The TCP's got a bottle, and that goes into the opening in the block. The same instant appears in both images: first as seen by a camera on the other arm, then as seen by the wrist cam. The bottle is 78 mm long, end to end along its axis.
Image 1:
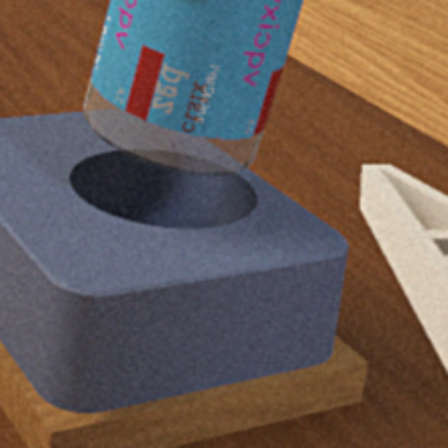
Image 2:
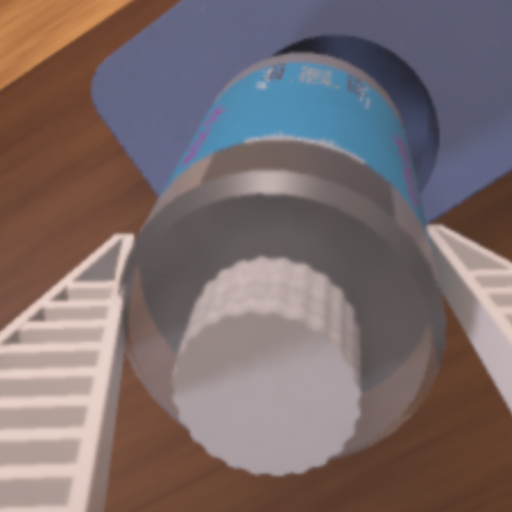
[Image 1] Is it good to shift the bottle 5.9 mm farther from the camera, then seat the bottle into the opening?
No. Swing the bottle's rear end 9 deg left, pivoting on its leading end. Then make that move, and guide it straight in.
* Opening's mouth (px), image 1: (163, 185)
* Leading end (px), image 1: (167, 137)
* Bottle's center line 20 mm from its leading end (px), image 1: (189, 58)
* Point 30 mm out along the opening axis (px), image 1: (176, 66)
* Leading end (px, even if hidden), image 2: (303, 149)
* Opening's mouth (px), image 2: (333, 136)
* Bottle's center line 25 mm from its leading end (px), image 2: (295, 198)
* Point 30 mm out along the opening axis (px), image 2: (331, 165)
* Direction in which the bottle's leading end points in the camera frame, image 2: [0.17, -0.26, 0.95]
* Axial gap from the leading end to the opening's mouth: 14.6 mm
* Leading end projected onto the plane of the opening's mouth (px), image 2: (306, 136)
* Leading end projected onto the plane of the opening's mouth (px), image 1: (160, 195)
